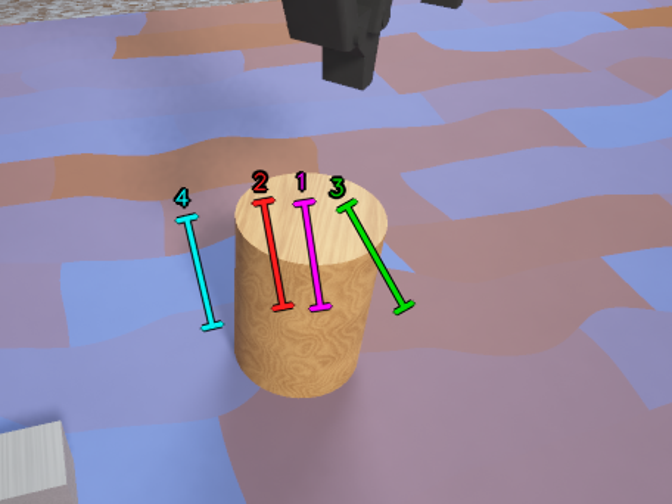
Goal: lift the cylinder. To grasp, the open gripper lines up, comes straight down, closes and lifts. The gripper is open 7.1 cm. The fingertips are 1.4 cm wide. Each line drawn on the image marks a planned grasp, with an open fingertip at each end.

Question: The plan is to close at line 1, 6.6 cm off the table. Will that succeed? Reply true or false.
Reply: true
